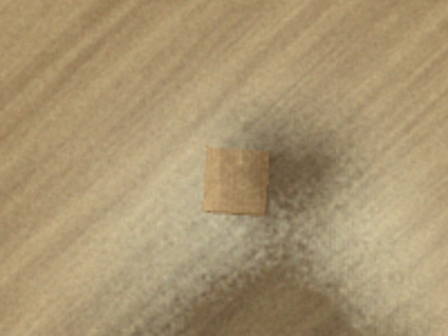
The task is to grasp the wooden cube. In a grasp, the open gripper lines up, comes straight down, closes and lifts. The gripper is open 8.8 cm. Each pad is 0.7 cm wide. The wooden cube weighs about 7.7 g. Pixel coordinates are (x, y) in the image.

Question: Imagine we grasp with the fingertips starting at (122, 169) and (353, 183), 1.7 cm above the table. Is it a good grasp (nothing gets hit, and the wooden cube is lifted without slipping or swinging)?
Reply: Yes.
